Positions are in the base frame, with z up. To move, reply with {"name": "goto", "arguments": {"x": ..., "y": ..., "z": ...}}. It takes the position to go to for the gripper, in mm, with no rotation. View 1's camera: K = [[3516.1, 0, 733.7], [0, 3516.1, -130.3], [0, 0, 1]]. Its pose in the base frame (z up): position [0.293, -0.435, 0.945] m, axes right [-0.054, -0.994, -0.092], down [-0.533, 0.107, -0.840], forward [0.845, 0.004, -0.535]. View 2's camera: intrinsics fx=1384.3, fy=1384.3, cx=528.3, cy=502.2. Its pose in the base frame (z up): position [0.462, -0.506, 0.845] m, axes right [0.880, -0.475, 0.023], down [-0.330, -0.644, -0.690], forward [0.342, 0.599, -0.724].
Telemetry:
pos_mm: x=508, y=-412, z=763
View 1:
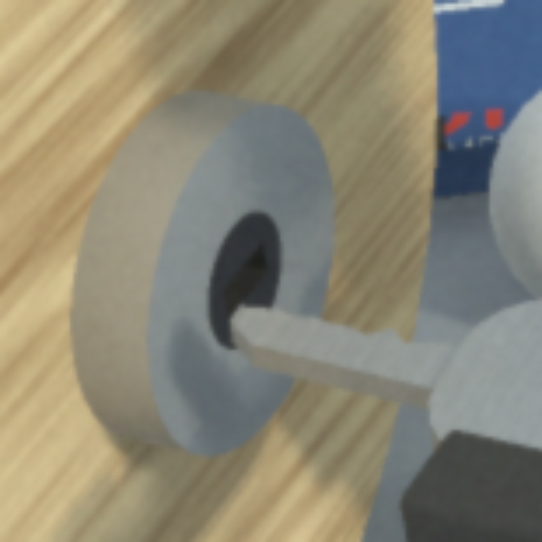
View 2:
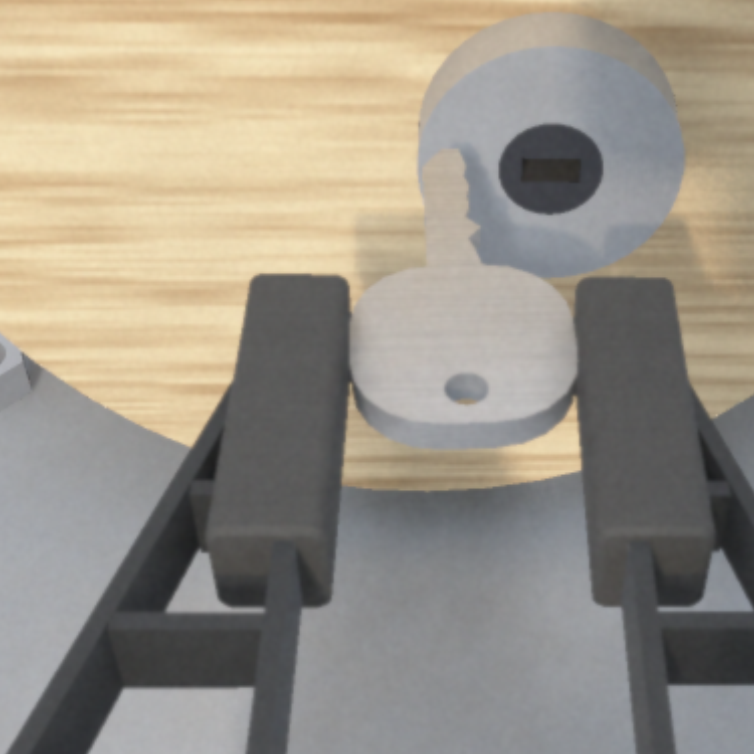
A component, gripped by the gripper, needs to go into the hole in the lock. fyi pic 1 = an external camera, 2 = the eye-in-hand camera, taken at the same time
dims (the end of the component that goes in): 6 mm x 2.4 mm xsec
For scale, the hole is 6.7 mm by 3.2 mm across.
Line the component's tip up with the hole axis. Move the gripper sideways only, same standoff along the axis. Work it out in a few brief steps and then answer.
Now at x=508, y=-412, z=763
Move by x=10, y=-5, z=-6
x: 508 + 10 = 518
y: -412 - 5 = -417
z: 763 - 6 = 757
=> {"name": "goto", "arguments": {"x": 518, "y": -417, "z": 757}}
